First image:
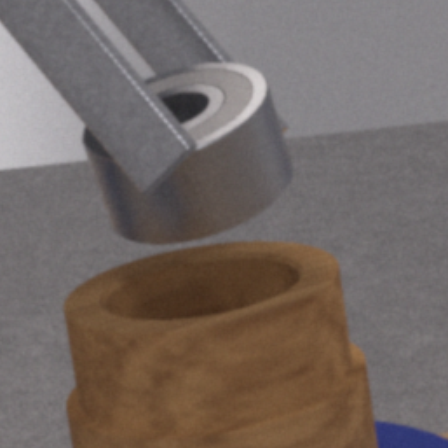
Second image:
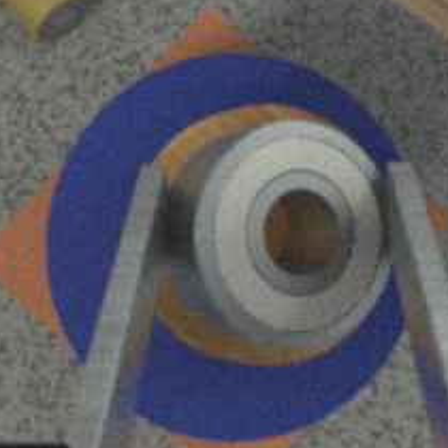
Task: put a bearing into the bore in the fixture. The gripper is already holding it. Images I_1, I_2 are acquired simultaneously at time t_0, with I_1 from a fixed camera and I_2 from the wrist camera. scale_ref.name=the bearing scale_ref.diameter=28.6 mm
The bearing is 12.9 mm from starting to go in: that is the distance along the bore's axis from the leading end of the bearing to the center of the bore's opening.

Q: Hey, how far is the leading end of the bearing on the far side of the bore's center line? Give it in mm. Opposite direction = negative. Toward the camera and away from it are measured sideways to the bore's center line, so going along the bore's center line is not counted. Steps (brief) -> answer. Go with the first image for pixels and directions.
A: Leading end at (201, 191), bore at (201, 284)
Gap along the axis ≈ 12.9 mm
Pushed straight in, it lands at (213, 274)
Its miss has a component of 8.6 px further from the camera
Scale that way ≈ 1.96 px/mm
Offset = 8.6 / 1.96 = 4.4 mm
Final answer: 4.4

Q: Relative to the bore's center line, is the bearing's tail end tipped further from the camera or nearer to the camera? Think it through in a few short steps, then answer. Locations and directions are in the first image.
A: If it were straight, the bearing would be seen about 75° from end-on
It's seen about 63° from end-on
Its tail end leans 75 - 63 = 12° nearer to the camera, so its leading end points further from the camera
Final answer: nearer

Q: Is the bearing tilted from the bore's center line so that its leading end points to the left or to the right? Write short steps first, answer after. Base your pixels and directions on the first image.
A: Leading end at (201, 191)
10 mm back along its center line: (182, 134)
If it were straight, that would be at (191, 127)
The difference has a component of 10.2 px to the left
At about 6.77 px/mm, that's 10.2 / 6.77 = 1.5 mm
Its tail end leans asin(1.5 / 10) = 9° that way, so its leading end points to the right
Final answer: right

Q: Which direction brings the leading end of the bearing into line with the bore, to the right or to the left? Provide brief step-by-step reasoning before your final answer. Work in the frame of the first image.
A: Leading end at (201, 191), bore at (201, 284)
Gap along the axis ≈ 12.9 mm
Pushed straight in, it lands at (213, 274)
Its miss has a component of 13.5 px to the right
Scale that way ≈ 6.7 px/mm
Offset = 13.5 / 6.7 = 2.0 mm
Final answer: left
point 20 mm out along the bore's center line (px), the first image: (182, 155)
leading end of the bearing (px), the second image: (255, 229)
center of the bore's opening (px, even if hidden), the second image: (271, 229)
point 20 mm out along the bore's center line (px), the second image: (299, 227)
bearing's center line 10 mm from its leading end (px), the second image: (287, 231)
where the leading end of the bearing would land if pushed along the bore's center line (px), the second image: (242, 230)
